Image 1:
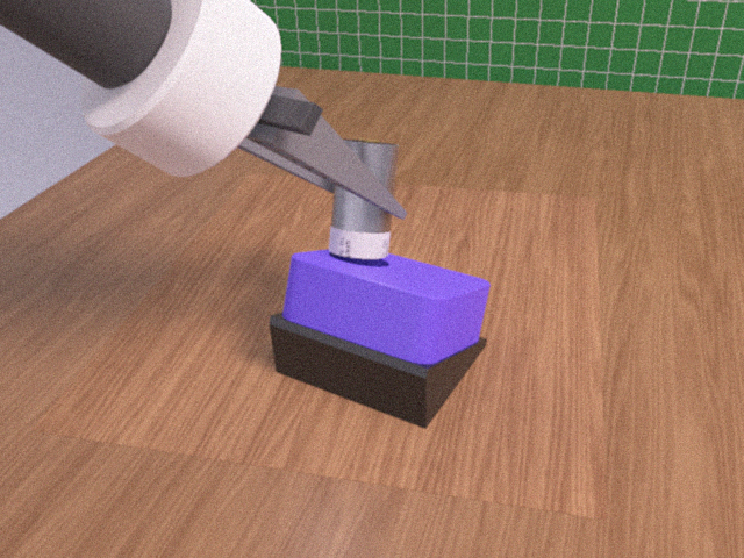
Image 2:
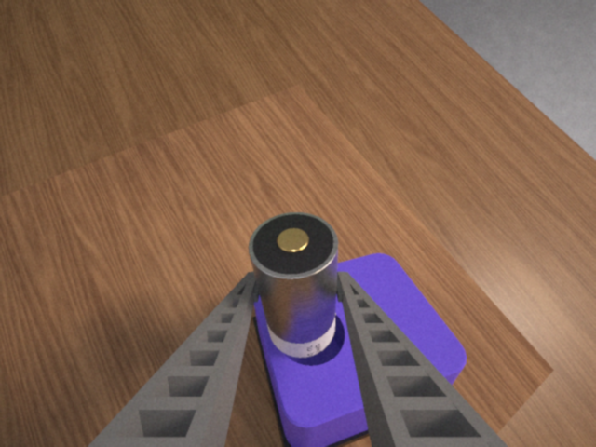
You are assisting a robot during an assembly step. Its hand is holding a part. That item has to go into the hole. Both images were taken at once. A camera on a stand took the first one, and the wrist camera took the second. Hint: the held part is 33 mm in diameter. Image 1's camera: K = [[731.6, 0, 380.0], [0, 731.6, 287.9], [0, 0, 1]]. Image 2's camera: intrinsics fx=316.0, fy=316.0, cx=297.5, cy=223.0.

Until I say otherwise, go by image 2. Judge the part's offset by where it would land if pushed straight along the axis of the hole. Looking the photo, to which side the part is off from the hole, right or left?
Left
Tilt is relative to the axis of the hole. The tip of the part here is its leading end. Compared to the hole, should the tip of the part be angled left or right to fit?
Left.
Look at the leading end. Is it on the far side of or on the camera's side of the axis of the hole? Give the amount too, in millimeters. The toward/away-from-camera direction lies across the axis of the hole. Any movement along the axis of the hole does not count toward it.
2 mm to the far side
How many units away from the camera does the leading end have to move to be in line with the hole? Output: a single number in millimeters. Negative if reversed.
-2
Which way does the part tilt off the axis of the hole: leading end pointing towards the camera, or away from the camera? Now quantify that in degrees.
4° away
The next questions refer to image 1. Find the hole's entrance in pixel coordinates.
(359, 259)
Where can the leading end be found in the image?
(358, 253)
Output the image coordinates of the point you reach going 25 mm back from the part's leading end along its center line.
(362, 208)
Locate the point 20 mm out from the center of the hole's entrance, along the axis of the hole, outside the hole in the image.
(365, 223)
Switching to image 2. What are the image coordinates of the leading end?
(301, 324)
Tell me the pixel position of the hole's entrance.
(310, 332)
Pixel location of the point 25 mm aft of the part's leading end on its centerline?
(298, 296)
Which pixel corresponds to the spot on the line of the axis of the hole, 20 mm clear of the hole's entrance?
(310, 308)
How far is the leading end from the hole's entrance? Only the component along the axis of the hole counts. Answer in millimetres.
2 mm
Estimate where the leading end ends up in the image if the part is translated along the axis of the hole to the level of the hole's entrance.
(301, 327)
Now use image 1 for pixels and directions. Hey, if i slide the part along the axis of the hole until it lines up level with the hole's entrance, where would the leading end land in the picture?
(357, 257)
